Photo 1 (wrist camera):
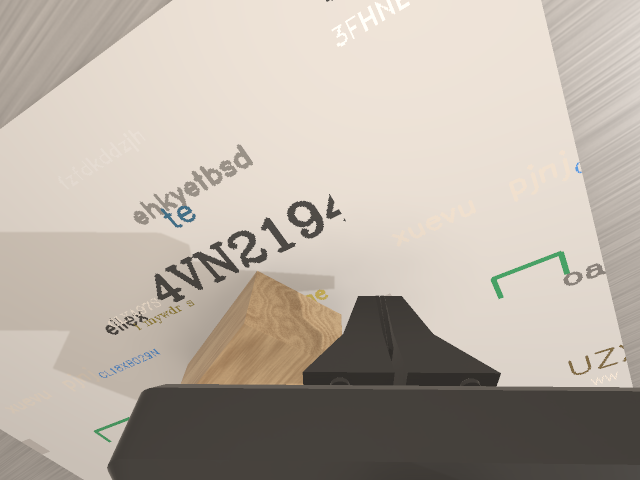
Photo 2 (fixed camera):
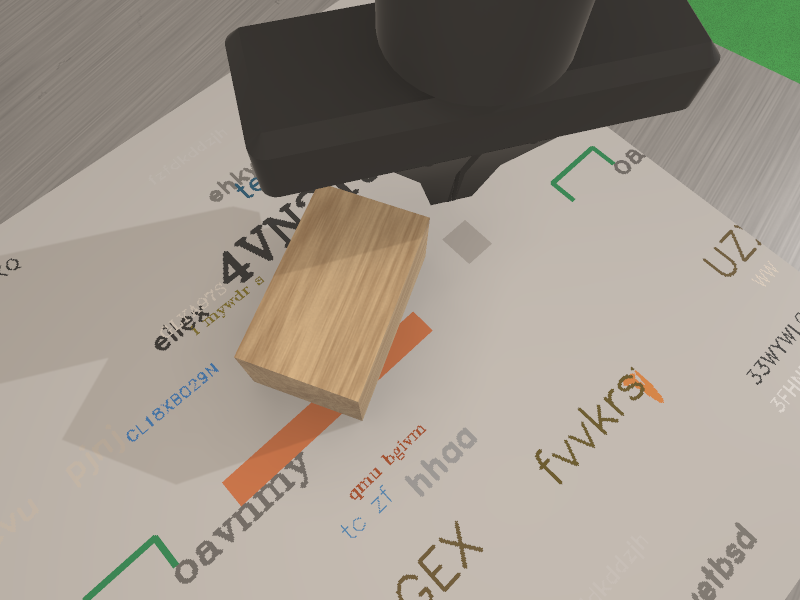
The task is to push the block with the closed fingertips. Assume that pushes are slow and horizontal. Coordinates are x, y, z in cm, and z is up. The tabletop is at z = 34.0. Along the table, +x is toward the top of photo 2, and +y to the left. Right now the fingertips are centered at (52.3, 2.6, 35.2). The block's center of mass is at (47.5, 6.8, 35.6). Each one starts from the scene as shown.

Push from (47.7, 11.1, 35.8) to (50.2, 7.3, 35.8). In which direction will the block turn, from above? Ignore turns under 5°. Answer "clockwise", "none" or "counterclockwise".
clockwise

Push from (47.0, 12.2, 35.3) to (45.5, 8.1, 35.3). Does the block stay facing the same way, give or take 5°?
No.

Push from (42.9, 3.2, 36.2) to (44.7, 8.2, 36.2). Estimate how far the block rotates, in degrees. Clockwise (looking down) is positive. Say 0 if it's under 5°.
38

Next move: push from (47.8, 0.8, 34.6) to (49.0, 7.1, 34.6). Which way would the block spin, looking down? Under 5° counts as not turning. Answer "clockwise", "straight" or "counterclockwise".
counterclockwise

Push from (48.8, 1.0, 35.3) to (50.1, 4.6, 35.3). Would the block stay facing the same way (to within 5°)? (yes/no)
no

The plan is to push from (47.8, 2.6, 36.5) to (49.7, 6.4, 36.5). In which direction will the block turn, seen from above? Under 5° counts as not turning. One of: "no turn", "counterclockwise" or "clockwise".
counterclockwise

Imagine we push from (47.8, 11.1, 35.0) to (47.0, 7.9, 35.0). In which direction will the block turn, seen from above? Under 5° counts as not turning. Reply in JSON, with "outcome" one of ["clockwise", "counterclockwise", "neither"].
{"outcome": "counterclockwise"}

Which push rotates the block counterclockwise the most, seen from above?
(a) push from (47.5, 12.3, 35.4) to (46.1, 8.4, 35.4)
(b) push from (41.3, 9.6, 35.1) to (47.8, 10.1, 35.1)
(a)

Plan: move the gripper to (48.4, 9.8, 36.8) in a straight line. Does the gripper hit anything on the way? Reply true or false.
true

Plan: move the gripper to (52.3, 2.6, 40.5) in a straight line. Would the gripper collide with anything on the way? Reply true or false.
false
